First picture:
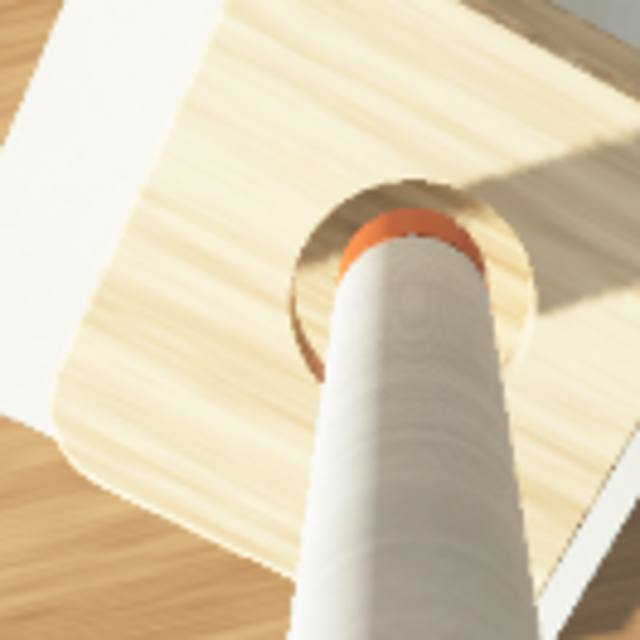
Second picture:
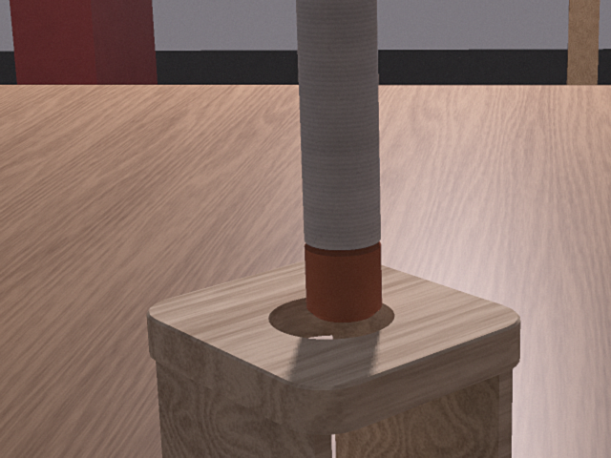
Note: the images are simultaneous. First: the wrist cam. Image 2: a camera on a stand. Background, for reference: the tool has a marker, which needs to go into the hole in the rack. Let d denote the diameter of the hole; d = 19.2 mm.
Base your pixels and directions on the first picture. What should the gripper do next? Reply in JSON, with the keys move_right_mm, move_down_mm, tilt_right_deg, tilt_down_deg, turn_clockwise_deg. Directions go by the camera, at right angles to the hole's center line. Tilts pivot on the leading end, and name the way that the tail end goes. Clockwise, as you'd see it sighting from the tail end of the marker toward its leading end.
{"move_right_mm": 0.0, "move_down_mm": 2.2, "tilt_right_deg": 0, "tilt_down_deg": 0, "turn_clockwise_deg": 0}
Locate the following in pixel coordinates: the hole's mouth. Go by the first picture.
[412, 305]
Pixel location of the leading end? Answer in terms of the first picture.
[412, 281]
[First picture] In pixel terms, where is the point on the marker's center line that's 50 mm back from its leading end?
[414, 477]
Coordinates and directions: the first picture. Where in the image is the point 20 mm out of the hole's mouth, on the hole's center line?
[411, 372]
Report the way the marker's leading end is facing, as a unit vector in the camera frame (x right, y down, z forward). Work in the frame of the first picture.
[0.00, -0.43, 0.90]
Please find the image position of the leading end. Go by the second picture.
[344, 311]
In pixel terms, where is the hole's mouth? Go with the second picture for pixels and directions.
[331, 316]
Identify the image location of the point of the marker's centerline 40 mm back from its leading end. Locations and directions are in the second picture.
[337, 47]
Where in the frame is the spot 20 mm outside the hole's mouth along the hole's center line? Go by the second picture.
[327, 188]
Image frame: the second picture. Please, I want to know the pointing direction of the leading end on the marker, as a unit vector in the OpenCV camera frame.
[0.03, 0.96, 0.29]
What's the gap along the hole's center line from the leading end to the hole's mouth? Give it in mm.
1.0 mm
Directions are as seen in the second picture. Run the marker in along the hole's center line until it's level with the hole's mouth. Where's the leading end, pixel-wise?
[344, 317]
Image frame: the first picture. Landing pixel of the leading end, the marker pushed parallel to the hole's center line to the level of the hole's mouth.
[412, 278]
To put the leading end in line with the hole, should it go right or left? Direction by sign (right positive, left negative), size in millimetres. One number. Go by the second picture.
-2.0
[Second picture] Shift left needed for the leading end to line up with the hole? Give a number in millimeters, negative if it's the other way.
2.0
